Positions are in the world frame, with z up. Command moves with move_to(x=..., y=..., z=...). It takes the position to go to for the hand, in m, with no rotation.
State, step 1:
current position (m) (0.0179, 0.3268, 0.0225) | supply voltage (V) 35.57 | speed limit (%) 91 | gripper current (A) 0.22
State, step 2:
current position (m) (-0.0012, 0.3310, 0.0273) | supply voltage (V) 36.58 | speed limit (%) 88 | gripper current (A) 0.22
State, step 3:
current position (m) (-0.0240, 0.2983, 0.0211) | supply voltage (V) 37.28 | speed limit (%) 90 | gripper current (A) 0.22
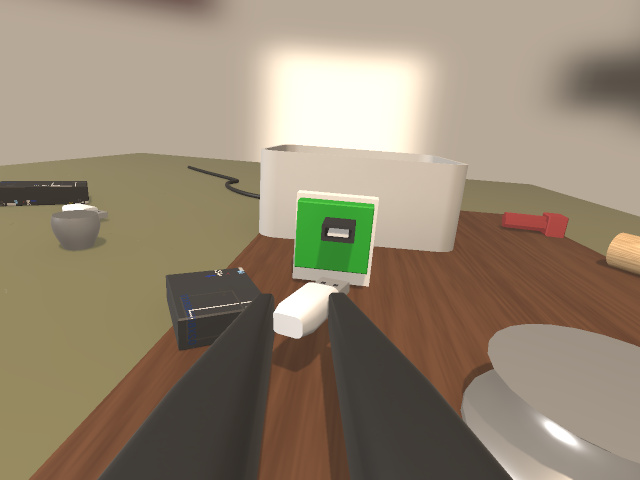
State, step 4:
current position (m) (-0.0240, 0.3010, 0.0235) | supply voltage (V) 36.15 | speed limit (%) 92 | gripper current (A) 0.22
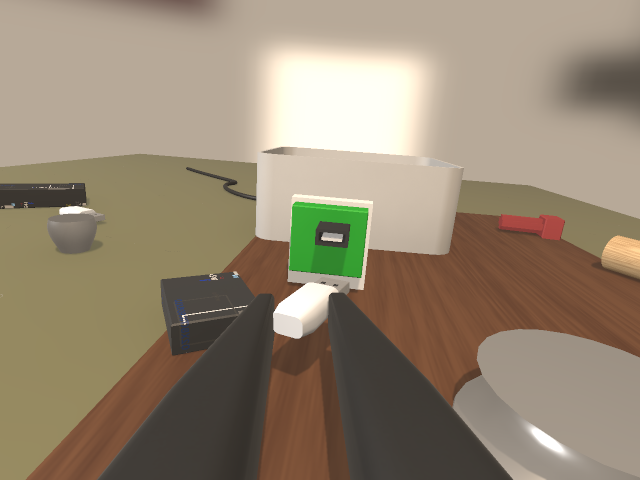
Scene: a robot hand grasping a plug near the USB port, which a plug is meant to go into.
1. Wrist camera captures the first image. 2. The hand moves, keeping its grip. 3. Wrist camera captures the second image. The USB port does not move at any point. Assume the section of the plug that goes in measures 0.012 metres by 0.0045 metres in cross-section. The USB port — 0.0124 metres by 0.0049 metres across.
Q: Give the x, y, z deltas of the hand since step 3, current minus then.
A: (0.0000, 0.0027, 0.0024)

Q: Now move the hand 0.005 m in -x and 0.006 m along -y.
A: move_to(x=-0.0290, y=0.2950, z=0.0235)

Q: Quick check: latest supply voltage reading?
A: 36.15 V
